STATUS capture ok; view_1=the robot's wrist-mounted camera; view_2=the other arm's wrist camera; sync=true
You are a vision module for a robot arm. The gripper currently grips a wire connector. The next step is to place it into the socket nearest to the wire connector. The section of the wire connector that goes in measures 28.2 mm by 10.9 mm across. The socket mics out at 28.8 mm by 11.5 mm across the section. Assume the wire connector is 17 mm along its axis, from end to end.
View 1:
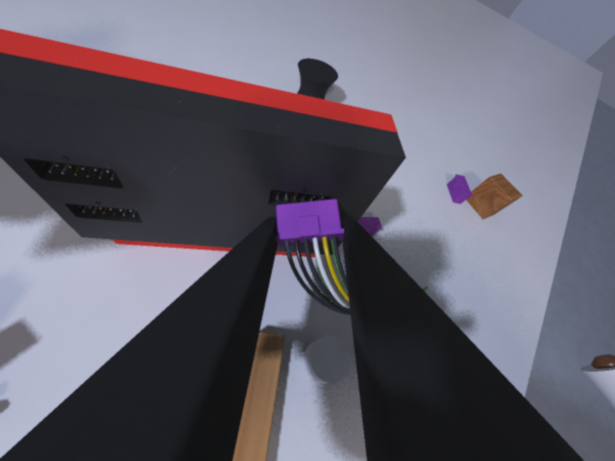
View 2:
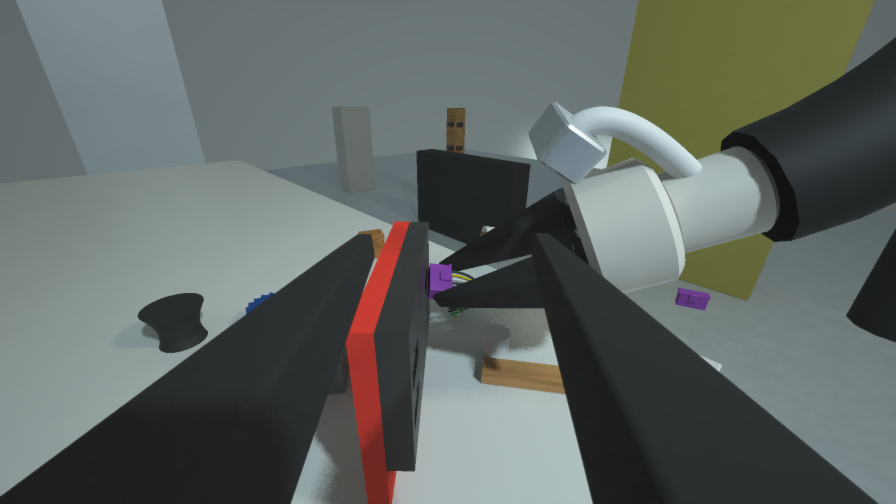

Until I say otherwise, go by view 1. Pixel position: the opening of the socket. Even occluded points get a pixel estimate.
(300, 201)
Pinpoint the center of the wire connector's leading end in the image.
(307, 206)
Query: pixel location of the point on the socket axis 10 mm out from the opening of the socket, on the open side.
(300, 218)
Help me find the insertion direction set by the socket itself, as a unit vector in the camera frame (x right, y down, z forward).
[-0.04, -0.86, 0.52]
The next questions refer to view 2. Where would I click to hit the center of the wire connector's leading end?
(428, 280)
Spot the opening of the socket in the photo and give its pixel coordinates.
(426, 280)
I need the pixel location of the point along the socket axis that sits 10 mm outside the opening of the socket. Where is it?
(439, 280)
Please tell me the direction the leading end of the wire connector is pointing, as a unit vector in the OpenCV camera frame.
[-0.98, -0.12, -0.15]
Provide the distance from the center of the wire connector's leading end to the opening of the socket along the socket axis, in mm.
2
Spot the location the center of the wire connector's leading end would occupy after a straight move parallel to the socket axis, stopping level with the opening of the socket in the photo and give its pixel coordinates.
(426, 280)
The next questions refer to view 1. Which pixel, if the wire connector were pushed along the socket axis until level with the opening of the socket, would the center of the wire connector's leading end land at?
(306, 204)
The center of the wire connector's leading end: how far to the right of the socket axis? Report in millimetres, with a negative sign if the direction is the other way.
3
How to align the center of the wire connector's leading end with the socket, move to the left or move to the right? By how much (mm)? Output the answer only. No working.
3 mm left
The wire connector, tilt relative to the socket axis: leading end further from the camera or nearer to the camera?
Nearer
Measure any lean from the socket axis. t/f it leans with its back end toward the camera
false
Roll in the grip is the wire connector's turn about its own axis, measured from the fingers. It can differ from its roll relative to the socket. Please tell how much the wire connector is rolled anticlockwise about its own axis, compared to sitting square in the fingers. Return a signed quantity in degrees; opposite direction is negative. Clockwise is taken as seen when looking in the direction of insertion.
-1
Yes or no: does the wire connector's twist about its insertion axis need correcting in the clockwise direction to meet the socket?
Yes
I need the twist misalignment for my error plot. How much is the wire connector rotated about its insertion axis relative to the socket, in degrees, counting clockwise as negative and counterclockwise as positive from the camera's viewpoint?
17°
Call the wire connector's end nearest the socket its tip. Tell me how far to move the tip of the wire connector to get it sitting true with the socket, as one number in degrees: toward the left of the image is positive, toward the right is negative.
-3°
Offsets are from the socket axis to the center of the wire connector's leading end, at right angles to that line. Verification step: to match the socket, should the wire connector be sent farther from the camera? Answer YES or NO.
NO
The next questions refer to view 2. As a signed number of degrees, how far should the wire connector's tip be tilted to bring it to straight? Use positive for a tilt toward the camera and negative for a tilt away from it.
-9°
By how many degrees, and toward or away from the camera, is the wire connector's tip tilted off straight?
9 degrees, toward the camera.
